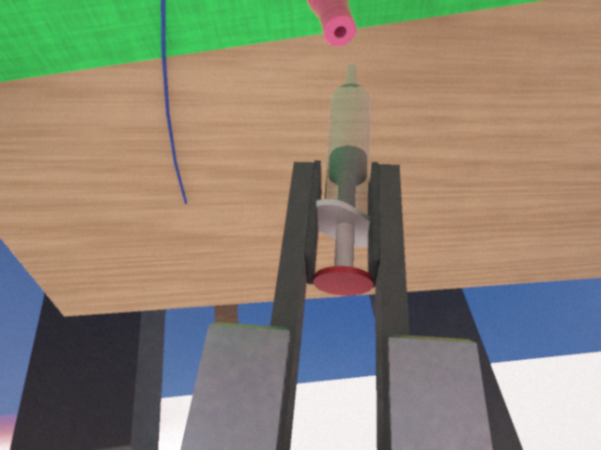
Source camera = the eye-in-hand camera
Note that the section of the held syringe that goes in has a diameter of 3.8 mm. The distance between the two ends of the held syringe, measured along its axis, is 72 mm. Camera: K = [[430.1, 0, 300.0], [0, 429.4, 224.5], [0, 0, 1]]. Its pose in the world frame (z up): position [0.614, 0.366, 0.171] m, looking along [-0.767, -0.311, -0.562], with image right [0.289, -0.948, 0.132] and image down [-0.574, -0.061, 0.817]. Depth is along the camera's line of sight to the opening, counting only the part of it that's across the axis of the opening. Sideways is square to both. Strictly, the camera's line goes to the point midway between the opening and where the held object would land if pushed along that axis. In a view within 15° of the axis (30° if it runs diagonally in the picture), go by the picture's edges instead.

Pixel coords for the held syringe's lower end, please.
[351, 67]
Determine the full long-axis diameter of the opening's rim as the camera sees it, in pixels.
13
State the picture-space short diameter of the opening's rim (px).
11
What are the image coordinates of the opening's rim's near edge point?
[338, 26]
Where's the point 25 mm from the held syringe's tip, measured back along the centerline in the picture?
[349, 128]
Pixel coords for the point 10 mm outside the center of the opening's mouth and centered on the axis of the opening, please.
[346, 49]
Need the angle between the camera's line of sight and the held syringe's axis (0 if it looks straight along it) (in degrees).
39.5
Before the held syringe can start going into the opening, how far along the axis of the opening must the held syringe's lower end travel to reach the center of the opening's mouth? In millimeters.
19.4 mm
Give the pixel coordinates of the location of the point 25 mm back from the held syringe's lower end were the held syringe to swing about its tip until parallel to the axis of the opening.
[369, 122]
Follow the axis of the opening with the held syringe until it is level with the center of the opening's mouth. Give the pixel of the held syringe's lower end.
[340, 32]
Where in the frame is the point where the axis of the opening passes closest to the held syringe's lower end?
[351, 67]
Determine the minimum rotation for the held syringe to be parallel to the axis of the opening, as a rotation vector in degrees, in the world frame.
[11, 8, 0]
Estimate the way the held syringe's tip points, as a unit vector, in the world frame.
[0.13, -0.19, -0.97]
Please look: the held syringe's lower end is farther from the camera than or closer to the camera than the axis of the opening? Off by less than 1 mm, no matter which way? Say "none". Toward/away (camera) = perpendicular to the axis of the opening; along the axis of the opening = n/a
none
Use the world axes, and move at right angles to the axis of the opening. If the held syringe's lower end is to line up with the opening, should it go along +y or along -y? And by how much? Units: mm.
0.1 mm +y
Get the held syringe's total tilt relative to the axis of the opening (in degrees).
13.3
